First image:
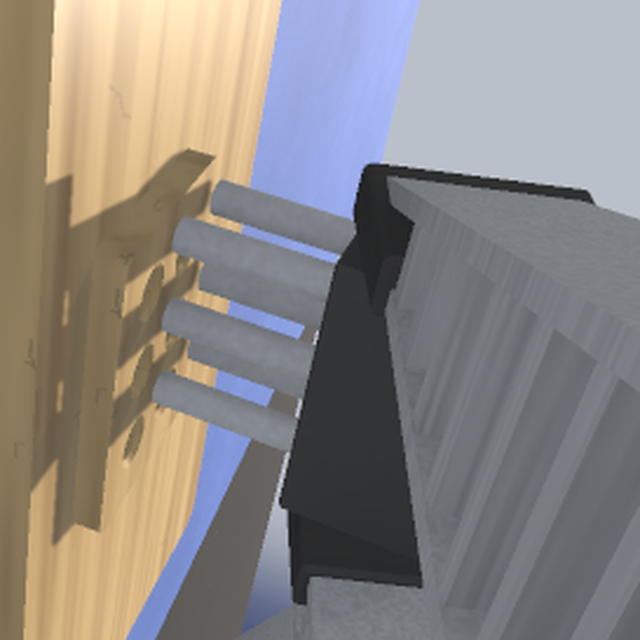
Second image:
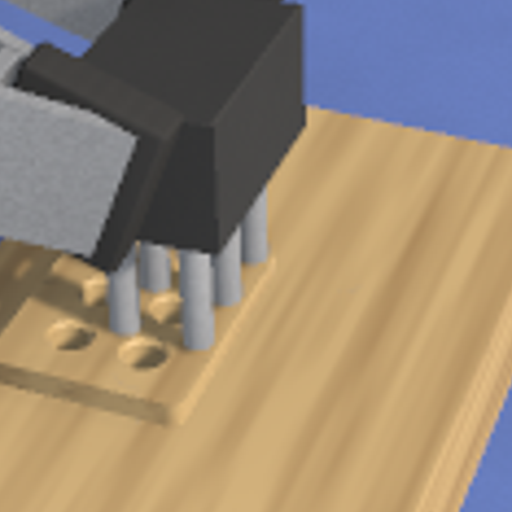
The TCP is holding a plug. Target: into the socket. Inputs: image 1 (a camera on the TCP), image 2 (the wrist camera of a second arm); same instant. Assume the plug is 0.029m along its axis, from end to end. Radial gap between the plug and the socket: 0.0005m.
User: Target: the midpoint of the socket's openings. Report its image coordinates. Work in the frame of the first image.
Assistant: (159, 347)
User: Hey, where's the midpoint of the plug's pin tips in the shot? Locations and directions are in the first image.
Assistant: (187, 293)
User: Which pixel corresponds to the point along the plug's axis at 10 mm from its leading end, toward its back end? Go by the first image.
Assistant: (291, 328)
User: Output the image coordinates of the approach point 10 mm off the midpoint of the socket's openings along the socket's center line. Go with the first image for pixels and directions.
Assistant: (266, 381)
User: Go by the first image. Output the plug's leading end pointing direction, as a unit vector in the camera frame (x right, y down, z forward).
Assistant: [-0.91, -0.33, 0.25]
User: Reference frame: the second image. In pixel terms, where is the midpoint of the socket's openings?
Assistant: (137, 300)
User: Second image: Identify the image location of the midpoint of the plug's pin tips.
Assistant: (191, 290)
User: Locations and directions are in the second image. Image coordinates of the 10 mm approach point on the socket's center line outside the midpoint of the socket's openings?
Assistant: (136, 221)
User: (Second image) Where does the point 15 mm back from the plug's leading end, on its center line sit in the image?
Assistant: (184, 168)
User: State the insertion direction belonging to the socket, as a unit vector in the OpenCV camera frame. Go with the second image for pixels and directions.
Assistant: [-0.02, 0.81, 0.59]
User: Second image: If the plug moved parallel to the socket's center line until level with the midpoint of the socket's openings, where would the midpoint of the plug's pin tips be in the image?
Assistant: (191, 294)
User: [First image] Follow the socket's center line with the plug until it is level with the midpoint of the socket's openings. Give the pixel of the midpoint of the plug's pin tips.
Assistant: (182, 291)
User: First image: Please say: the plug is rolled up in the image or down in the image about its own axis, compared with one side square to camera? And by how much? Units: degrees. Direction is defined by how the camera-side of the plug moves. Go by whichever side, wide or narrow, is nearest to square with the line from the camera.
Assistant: 33.8 deg down
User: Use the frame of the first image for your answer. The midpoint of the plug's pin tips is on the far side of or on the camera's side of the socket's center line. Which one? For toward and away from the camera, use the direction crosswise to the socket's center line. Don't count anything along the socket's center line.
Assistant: far side
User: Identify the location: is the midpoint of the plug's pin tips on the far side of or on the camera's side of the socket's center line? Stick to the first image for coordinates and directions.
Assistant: far side
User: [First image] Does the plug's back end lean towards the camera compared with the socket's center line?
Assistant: yes
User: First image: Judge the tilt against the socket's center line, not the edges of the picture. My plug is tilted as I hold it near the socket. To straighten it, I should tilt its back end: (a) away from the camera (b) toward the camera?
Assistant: a
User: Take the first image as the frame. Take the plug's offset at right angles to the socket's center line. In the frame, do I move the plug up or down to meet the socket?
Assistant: down
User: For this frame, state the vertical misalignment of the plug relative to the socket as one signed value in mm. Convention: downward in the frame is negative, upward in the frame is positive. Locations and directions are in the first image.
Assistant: +5.3 mm
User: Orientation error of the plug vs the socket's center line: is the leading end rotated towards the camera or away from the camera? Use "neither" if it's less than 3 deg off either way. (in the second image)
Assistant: neither
